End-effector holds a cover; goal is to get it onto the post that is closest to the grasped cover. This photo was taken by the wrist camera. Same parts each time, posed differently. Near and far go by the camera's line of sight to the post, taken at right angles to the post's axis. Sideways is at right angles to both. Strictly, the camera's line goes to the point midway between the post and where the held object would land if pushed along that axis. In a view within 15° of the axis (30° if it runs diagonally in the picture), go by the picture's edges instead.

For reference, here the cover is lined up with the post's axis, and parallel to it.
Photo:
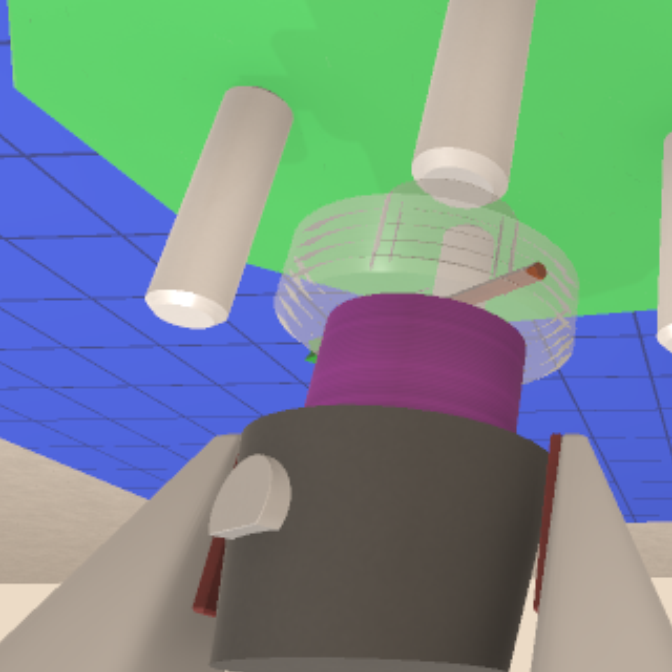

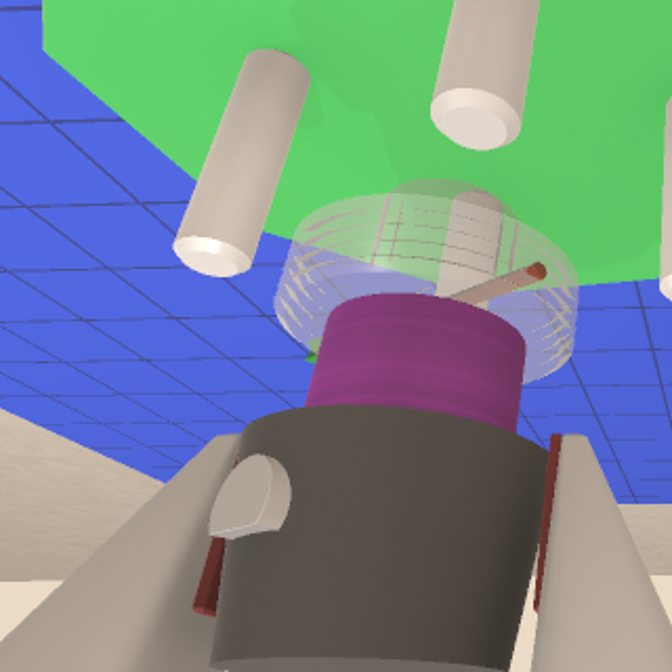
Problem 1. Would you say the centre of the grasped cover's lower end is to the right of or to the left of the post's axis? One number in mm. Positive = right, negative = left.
-0.7
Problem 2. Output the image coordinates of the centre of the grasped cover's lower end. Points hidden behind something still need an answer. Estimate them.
(452, 217)
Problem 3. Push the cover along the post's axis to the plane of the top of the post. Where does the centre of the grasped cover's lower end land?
(470, 121)

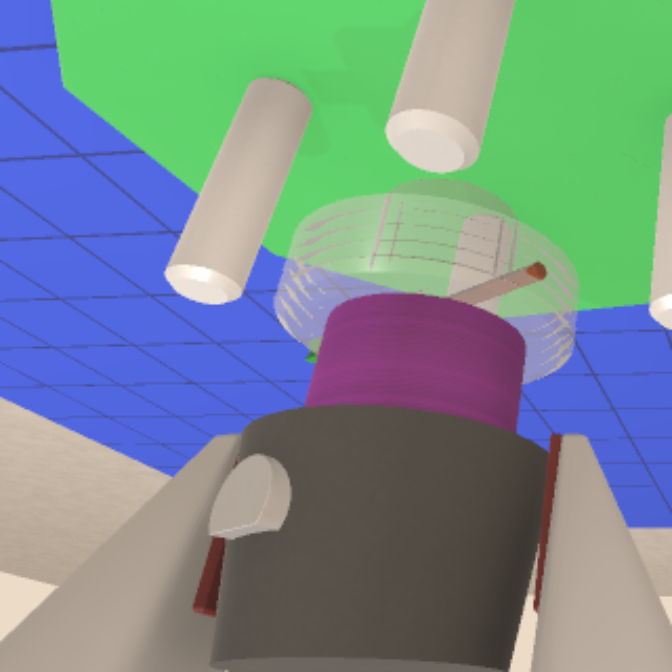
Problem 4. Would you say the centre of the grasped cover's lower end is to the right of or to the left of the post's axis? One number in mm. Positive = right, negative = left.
+5.5
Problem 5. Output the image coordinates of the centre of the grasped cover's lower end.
(452, 217)
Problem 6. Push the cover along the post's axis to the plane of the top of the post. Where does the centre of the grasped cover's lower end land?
(468, 152)

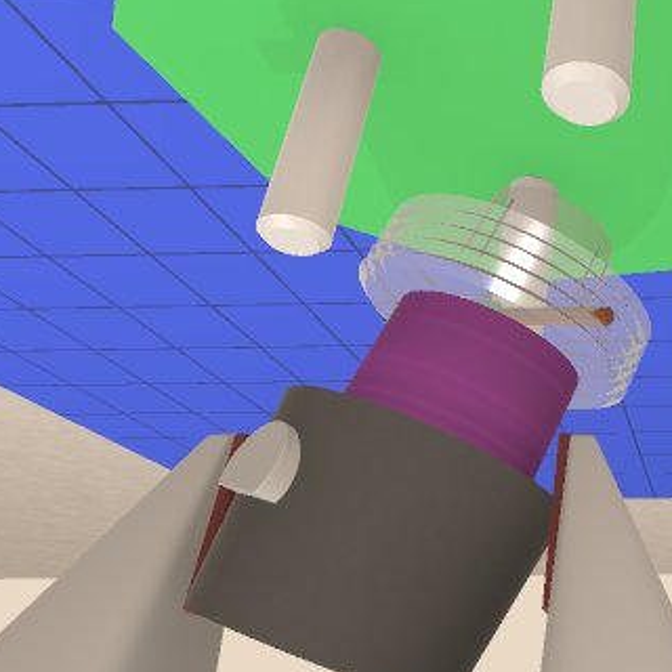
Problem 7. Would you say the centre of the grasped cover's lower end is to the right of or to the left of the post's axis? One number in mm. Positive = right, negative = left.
-2.7
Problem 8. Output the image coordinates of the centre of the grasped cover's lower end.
(553, 228)
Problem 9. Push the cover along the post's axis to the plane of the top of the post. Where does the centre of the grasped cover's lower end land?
(567, 106)

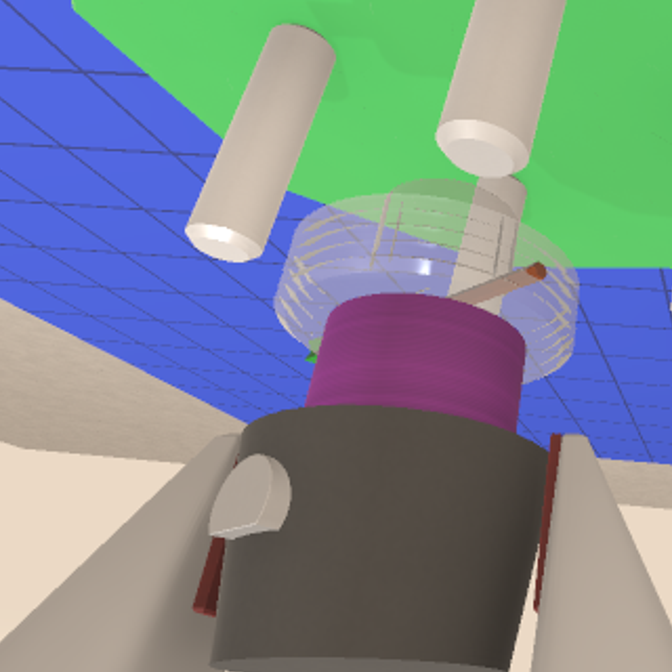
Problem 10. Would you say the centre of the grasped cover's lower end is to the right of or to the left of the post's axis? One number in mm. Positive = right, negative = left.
-1.6
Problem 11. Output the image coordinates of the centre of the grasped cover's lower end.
(452, 217)
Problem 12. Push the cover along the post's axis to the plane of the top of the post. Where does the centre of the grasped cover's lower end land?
(469, 155)

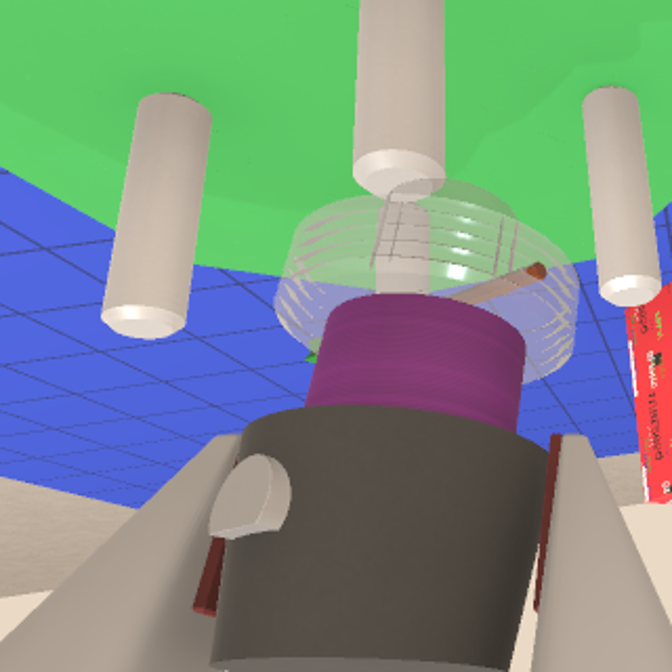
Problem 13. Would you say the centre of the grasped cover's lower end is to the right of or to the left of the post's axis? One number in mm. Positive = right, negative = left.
+7.9
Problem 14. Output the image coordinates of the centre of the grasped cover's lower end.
(452, 217)
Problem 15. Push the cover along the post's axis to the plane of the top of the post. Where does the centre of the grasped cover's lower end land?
(452, 148)

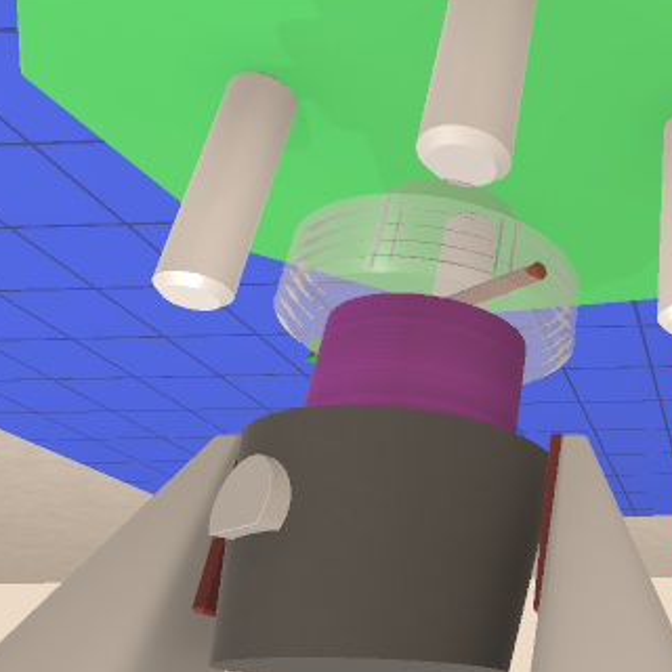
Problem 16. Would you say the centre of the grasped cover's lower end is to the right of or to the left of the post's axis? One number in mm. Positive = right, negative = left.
0.0
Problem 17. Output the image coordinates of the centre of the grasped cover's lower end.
(452, 217)
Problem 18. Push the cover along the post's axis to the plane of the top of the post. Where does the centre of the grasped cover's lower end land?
(462, 166)

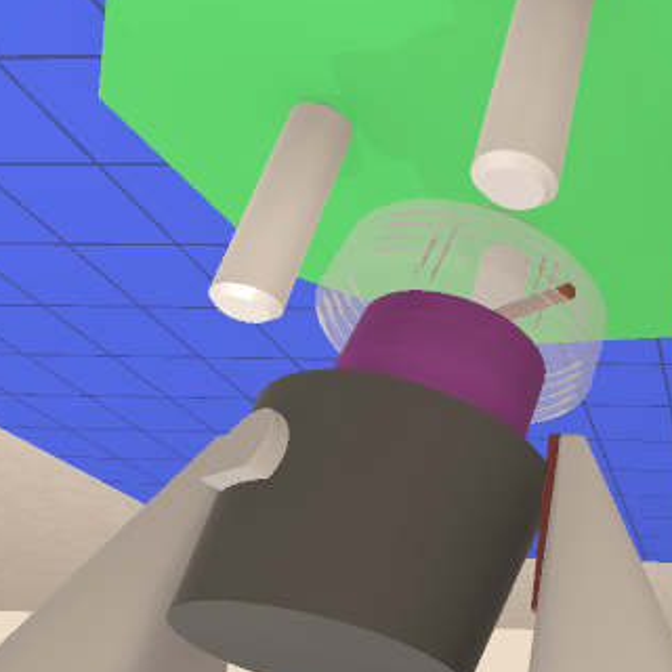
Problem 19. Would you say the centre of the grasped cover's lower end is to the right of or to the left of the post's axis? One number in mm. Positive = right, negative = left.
0.0
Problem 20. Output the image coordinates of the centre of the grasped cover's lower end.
(498, 250)
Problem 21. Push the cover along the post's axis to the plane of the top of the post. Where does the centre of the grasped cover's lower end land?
(512, 189)
